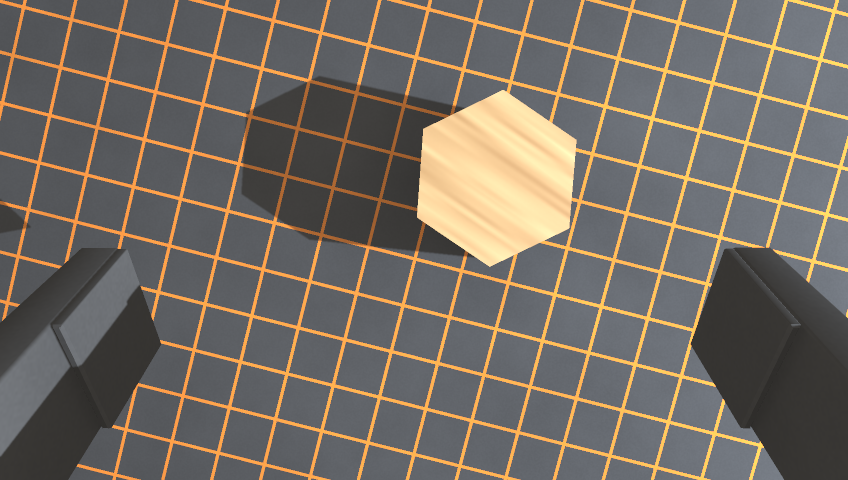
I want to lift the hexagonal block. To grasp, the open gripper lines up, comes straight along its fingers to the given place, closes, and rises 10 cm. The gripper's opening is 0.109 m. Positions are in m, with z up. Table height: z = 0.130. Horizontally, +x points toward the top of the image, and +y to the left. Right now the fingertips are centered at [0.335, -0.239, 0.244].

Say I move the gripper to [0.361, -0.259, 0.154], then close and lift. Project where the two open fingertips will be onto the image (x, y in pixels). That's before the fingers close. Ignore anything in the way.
[329, 192] and [630, 191]

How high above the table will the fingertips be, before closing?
0.024 m

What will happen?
It's held firmly, and lifts cleanly.
